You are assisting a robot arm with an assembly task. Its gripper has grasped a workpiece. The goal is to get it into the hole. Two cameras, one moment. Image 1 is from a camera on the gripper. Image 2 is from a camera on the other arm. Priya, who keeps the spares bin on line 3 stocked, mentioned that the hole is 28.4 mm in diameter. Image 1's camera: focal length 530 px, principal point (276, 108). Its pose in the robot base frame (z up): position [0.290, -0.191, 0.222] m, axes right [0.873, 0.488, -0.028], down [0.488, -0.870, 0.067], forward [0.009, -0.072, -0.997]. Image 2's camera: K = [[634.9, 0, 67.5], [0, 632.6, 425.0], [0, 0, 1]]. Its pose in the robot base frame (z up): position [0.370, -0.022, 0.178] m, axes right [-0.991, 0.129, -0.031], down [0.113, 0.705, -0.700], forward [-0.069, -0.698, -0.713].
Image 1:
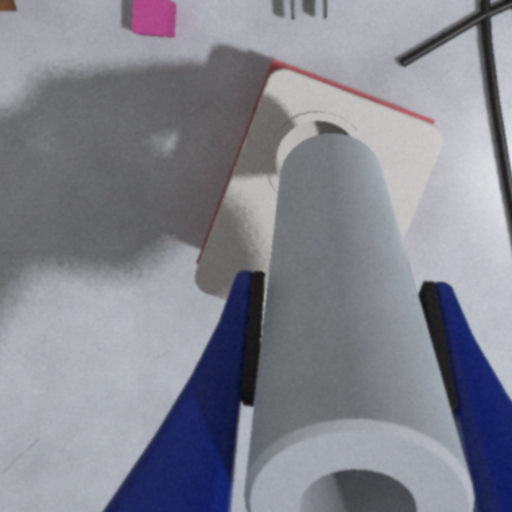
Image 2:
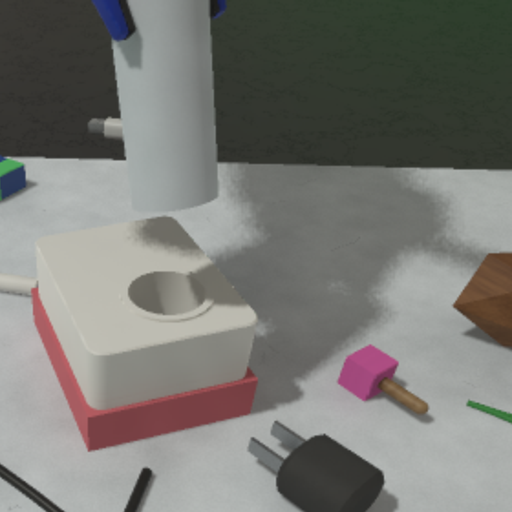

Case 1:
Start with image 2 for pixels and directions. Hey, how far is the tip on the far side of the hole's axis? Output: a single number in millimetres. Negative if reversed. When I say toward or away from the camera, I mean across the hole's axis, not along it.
-2

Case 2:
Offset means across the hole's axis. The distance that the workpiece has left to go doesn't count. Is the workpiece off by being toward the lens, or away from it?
Toward the lens, 2 mm.

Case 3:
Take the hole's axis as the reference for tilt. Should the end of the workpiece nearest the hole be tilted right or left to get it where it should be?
left

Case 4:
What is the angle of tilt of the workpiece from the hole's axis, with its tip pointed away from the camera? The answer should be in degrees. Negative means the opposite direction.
-13

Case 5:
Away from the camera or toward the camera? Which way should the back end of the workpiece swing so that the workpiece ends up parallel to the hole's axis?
toward

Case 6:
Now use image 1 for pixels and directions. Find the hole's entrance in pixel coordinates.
(317, 162)

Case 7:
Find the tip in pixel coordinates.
(331, 181)

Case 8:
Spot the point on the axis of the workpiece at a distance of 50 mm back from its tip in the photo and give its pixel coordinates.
(341, 314)

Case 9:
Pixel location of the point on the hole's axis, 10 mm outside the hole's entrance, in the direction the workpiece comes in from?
(319, 168)

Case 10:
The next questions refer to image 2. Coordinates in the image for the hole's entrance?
(166, 292)

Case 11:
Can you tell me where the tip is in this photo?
(174, 200)

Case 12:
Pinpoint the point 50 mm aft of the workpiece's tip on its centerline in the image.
(159, 18)

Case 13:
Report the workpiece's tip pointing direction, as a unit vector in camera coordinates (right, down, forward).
[0.17, 0.84, 0.51]

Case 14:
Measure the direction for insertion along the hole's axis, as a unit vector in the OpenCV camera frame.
[0.03, 0.70, 0.71]

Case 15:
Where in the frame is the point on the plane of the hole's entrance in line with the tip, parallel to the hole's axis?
(165, 295)

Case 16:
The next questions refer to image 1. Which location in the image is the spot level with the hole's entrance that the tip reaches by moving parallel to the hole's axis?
(323, 159)
